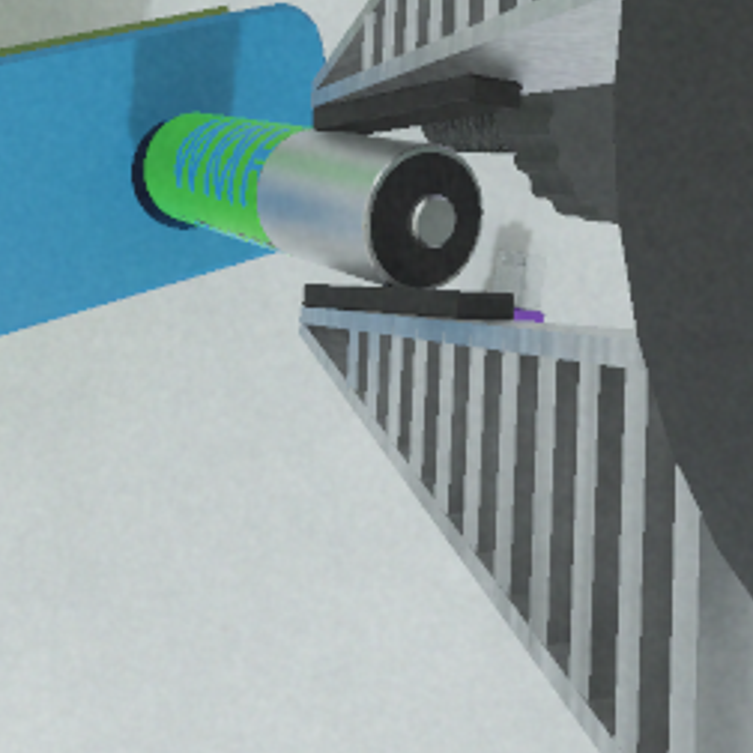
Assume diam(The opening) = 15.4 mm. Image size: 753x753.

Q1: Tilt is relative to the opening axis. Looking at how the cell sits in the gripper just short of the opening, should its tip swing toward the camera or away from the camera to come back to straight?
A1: Its tip should swing 5° away from the camera.
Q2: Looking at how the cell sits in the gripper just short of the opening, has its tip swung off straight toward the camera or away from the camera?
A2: Its tip has swung 5° toward the camera.
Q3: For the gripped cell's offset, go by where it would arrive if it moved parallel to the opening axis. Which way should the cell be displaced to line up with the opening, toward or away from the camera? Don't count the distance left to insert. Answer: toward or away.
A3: away
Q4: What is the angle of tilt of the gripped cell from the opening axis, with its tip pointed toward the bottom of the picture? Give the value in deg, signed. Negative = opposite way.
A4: -3
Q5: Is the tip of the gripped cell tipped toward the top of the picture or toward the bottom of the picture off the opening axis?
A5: up
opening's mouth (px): [185, 172]
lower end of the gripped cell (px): [193, 166]
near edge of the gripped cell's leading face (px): [143, 162]
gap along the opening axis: 5 mm
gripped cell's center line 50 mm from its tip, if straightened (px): [395, 184]
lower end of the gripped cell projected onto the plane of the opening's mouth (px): [178, 165]
